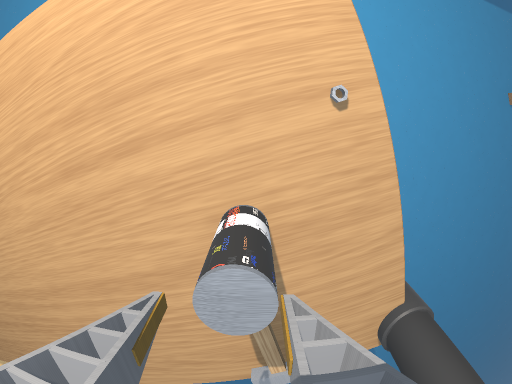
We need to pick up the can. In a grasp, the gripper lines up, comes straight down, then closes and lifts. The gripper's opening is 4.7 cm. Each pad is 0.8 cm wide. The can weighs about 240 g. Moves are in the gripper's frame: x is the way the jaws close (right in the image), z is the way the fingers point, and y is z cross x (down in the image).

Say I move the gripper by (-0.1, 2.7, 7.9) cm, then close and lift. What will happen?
A finger hits the can on the way in.

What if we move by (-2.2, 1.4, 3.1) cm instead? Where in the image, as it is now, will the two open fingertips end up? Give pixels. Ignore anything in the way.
(150, 285) and (233, 289)

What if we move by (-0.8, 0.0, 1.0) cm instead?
(155, 286) and (259, 289)

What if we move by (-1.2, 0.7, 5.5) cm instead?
(175, 256) and (251, 257)

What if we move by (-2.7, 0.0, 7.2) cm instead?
(160, 234) and (228, 235)
